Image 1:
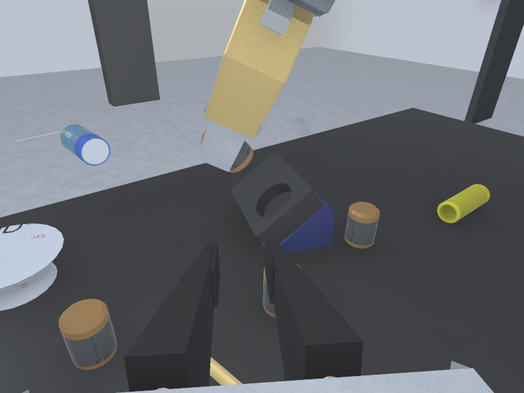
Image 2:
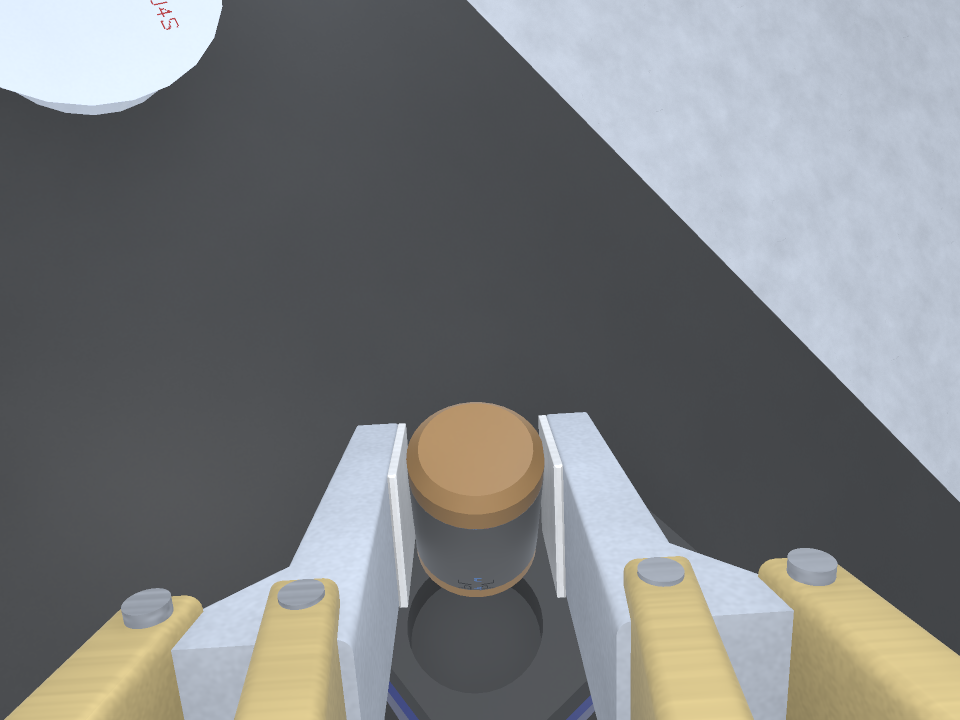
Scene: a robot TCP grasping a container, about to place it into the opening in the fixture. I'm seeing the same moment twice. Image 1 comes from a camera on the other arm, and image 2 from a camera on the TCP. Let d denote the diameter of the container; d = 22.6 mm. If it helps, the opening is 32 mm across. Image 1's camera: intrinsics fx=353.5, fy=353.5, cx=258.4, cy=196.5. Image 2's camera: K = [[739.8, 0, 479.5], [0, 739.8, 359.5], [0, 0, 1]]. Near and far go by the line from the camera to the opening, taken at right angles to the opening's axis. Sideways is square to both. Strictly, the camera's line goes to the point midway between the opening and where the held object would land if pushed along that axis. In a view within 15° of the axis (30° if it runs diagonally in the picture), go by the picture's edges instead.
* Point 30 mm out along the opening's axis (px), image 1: (250, 174)
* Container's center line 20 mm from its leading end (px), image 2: (475, 486)
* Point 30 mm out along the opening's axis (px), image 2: (472, 565)
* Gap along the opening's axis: 0.0422 m
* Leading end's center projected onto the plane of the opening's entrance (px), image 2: (480, 629)
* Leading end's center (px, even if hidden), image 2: (476, 546)
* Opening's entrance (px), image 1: (273, 199)
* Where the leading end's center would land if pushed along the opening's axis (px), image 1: (275, 198)
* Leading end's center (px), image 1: (242, 161)
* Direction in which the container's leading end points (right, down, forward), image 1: [0.61, 0.60, 0.52]
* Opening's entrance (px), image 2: (475, 622)
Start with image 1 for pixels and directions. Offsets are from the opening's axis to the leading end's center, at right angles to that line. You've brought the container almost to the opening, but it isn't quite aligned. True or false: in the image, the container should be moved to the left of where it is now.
True
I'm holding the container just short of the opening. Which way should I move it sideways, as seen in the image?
Left.
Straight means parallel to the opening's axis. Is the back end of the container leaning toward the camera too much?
No
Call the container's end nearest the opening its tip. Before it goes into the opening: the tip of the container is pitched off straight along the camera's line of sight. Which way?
Toward the lens
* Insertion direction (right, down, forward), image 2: [0.02, 0.65, 0.76]
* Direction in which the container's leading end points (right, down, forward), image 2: [0.00, 0.69, 0.72]
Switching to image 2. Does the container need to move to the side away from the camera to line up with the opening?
Yes
